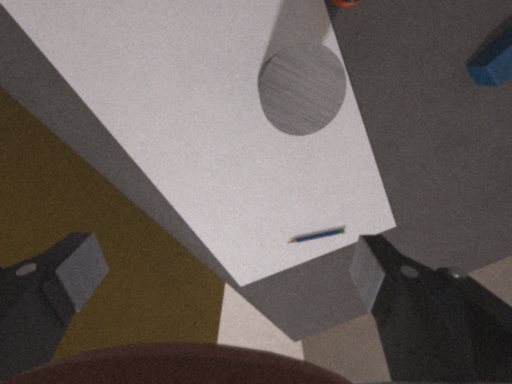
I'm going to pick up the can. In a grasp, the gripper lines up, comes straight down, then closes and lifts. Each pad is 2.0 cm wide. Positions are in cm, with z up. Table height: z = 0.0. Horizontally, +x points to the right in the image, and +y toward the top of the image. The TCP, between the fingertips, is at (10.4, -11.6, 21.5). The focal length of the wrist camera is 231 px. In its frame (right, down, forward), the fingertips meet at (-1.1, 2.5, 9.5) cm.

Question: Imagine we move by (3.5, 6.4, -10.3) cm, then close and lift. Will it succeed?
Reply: Yes

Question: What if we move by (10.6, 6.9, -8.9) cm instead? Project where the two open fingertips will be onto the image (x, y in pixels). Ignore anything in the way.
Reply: (326, 62) and (493, 65)

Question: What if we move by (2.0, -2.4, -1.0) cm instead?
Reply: (170, 275) and (377, 276)

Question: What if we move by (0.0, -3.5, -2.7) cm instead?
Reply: (148, 265) and (324, 266)

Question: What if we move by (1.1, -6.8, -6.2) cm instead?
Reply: (189, 261) and (320, 262)
